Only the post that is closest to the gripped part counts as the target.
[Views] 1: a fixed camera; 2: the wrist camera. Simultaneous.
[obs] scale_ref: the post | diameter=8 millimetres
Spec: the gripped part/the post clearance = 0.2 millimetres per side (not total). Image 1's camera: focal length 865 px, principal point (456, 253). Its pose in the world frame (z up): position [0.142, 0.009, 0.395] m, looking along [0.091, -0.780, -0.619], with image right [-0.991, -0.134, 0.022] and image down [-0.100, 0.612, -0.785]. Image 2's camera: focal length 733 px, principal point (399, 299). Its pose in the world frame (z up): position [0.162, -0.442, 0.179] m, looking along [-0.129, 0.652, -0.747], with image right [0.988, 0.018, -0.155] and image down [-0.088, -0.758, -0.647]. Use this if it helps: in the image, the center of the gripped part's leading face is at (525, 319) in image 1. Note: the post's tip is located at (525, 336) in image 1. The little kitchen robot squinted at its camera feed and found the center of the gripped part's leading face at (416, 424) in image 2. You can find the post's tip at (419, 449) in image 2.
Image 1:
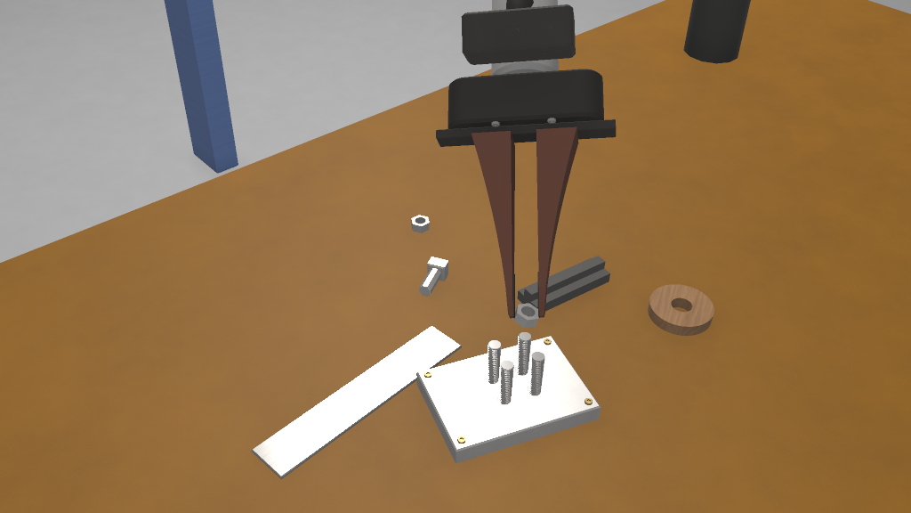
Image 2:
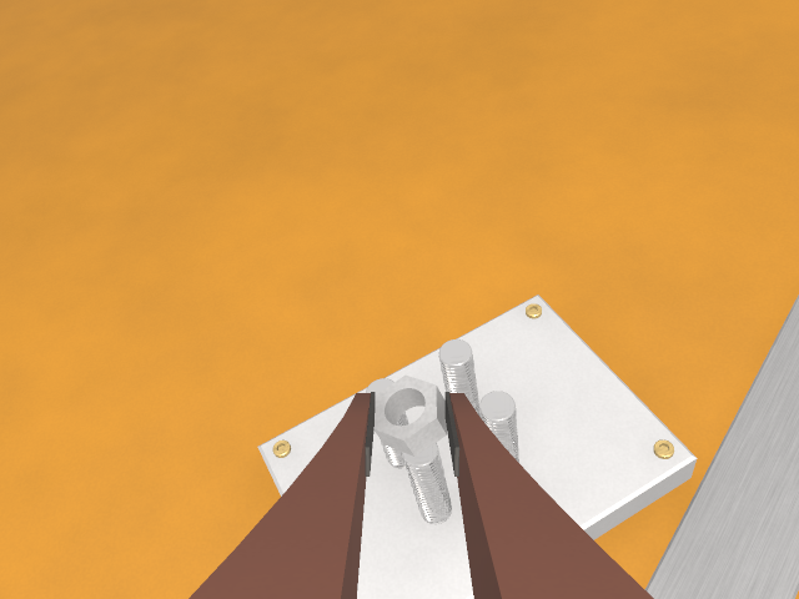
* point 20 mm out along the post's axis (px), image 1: (527, 310)
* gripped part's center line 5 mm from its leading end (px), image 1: (527, 313)
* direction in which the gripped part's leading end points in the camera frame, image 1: [-0.21, 0.75, 0.63]
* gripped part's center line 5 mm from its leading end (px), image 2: (407, 411)
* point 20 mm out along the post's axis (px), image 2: (405, 398)
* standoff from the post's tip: 12.0 mm
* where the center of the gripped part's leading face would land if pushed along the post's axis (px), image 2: (423, 453)
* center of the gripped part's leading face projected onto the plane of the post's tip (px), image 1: (523, 334)

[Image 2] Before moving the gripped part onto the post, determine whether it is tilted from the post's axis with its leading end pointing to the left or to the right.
right

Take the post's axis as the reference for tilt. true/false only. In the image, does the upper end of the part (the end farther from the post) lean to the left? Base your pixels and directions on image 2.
true

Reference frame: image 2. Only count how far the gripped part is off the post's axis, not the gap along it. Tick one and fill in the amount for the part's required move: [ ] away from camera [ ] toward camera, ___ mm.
Away from camera, 1.3 mm

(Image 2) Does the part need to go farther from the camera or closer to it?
Farther from the camera, by 1.3 mm.

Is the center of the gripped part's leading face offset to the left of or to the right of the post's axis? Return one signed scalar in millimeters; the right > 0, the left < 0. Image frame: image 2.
0.6

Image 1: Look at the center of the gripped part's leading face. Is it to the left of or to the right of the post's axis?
left

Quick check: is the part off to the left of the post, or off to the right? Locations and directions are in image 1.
It's off to the left.
